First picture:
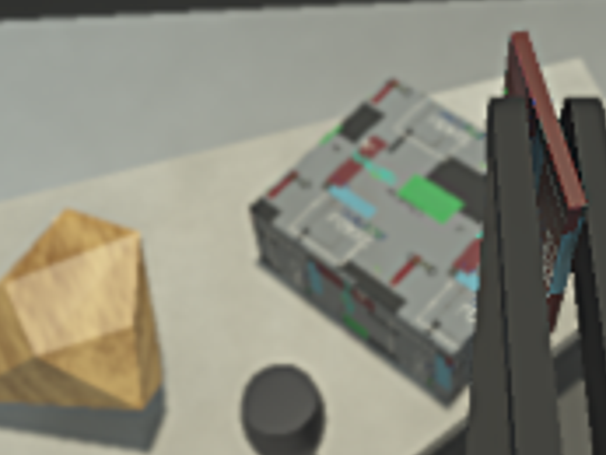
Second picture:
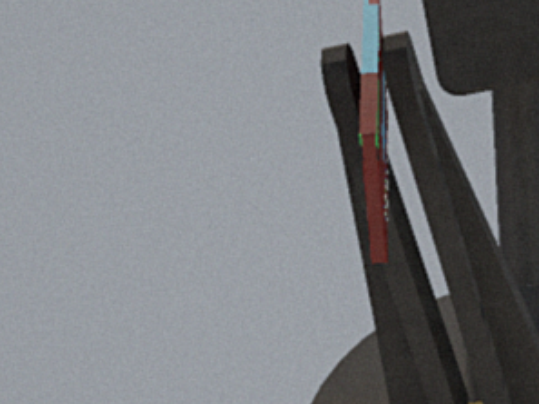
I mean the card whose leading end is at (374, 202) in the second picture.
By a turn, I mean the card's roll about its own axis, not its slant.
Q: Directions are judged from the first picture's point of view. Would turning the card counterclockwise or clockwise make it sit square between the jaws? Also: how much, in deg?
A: 10 deg clockwise
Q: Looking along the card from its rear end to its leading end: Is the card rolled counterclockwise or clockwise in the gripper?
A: counterclockwise
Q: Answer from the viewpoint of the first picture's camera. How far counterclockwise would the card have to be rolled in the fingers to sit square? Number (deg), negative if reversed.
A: -10
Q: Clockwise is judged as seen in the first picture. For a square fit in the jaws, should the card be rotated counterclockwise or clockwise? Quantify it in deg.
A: 10 deg clockwise
